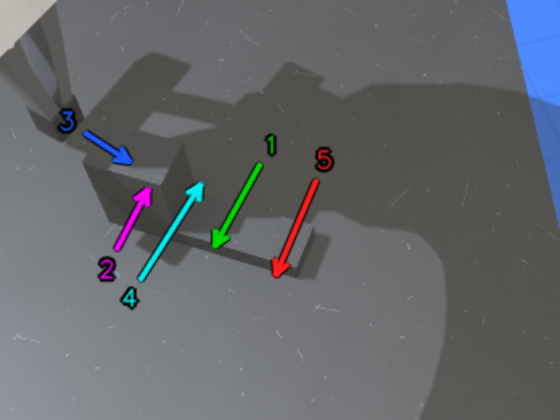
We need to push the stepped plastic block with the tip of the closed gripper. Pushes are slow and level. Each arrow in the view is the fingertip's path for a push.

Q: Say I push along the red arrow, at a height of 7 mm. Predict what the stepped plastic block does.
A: It slides, and turns clockwise by about 30° (seen from above).
